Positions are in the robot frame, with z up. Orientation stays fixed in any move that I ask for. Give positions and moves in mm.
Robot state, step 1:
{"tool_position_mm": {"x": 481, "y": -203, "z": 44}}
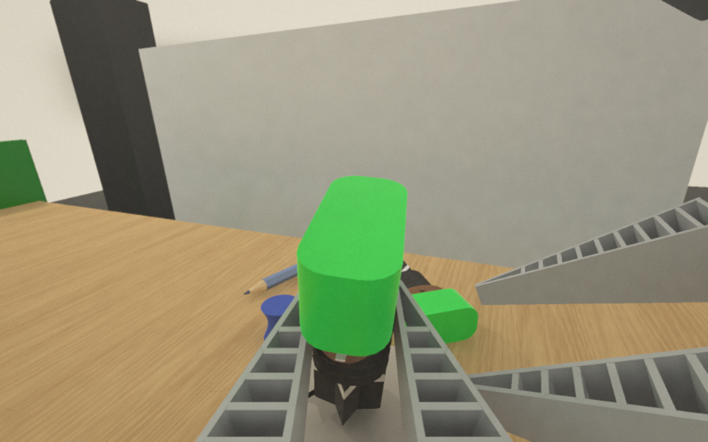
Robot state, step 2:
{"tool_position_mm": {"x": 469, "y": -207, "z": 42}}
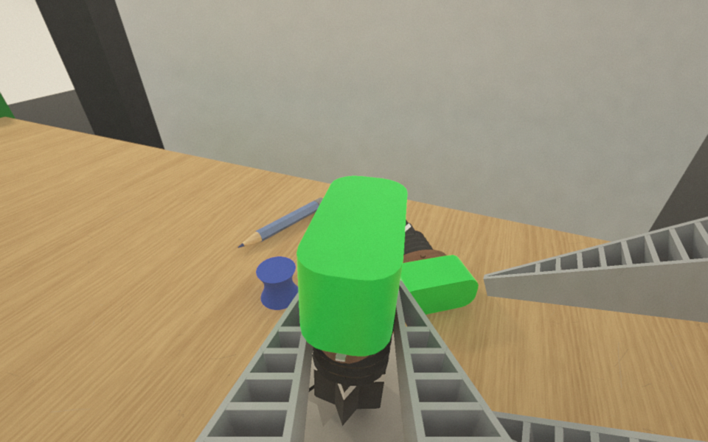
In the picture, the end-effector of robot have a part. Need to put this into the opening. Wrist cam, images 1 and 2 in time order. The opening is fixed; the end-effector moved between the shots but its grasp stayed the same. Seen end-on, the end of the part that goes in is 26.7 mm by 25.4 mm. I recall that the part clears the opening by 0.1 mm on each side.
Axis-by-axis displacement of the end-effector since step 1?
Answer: {"x": -12, "y": -4, "z": -2}

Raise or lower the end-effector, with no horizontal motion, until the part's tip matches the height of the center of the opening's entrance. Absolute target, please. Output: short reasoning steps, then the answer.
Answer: Now at {"x": 469, "y": -207, "z": 42}
Move by {"x": 0, "y": 0, "z": -3}
x: 469 + 0 = 469
y: -207 + 0 = -207
z: 42 - 3 = 39
Final answer: {"x": 469, "y": -207, "z": 39}
